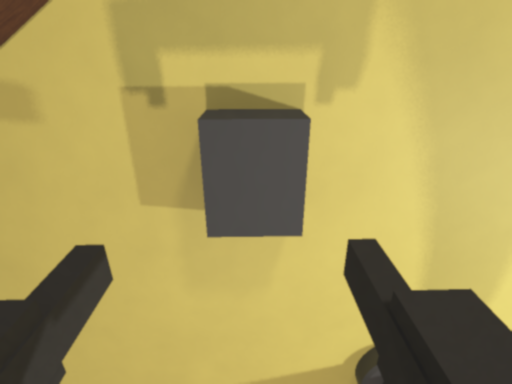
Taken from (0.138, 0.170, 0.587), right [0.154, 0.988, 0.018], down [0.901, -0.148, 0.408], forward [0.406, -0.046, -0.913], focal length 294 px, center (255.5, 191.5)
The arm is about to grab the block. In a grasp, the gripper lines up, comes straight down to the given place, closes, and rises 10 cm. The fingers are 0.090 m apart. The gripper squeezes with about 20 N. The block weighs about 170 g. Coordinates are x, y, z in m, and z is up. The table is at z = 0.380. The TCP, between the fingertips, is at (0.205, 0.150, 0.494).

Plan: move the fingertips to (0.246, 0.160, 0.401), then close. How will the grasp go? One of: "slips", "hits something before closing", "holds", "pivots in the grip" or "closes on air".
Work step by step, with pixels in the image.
Open fingertips: (198, 224) and (321, 221)
Their height above the table: 0.021 m
Way in: clear.
The fingers overlap it by 0.017 m from their tips.
Width at the pads: 0.064 m
Once gripped, the pads press on it head-on.
Weight: about 170 g
Center of mass: (254, 172), 0.037 m horizontally from the middle of where it's gripped
The pads can hold that.
Answer: holds

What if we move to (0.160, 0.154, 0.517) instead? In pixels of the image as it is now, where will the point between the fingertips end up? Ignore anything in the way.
(201, 165)

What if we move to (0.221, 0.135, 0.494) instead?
(199, 294)

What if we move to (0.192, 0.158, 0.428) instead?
(245, 166)
